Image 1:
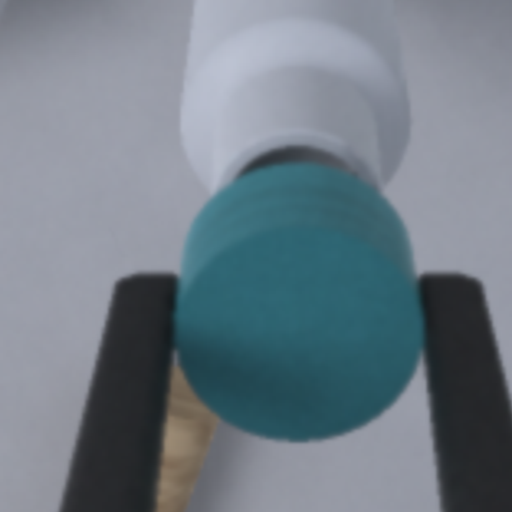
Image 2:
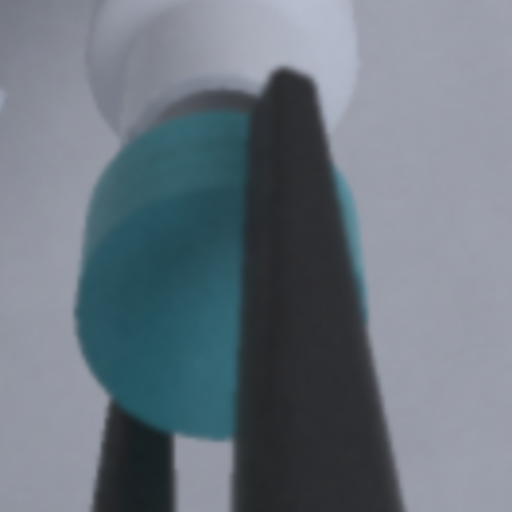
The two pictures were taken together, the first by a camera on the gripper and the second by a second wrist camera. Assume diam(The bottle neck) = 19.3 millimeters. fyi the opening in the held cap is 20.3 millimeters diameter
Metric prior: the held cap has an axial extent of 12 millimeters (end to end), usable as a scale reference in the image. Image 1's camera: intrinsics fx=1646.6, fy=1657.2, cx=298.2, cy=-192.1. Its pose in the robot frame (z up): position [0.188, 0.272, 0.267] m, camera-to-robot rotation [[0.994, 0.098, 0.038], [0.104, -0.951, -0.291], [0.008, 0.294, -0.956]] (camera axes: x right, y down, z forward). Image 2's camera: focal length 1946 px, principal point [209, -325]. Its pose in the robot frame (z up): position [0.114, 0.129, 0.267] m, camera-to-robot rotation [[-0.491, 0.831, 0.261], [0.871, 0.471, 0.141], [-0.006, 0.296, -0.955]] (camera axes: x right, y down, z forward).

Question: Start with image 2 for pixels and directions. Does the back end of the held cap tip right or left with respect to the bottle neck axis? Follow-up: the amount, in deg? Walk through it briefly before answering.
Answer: Leading end at [221, 232]
10 mm back along its center line: [221, 301]
If it were straight, that would be at [221, 301]
The difference has a component of 0.8 px left
At about 12.05 px/mm, that's 0.8 / 12.05 = 0.1 mm
Its back end leans asin(0.1 / 10) = 1° that way, so its leading end points right
Answer: 1 degree left

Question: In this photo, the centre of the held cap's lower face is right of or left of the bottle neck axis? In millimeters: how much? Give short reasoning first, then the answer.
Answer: Leading end at [221, 232], bottle neck at [221, 164]
Gap along the axis ≈ 11.0 mm
Pushed straight on, it lands at [221, 164]
Its miss has a component of 0.0 px right
Scale that way ≈ 10.72 px/mm
Offset = 0.0 / 10.72 = 0.0 mm
Answer: 0.0 mm

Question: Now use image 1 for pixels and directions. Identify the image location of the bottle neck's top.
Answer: [296, 209]

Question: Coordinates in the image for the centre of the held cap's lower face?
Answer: [297, 266]

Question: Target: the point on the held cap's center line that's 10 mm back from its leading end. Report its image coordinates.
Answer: [299, 323]

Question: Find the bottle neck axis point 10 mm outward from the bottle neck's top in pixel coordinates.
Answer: [297, 260]

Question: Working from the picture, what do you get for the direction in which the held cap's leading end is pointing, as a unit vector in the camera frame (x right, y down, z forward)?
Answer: [-0.02, -0.30, 0.95]

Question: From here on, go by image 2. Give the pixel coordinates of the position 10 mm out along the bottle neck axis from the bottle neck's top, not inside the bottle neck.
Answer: [221, 225]

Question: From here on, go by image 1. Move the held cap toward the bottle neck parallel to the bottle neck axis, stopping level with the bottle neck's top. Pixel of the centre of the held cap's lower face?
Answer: [296, 209]

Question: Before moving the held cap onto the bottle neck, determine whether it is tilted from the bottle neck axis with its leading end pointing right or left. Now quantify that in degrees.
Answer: 0 degrees
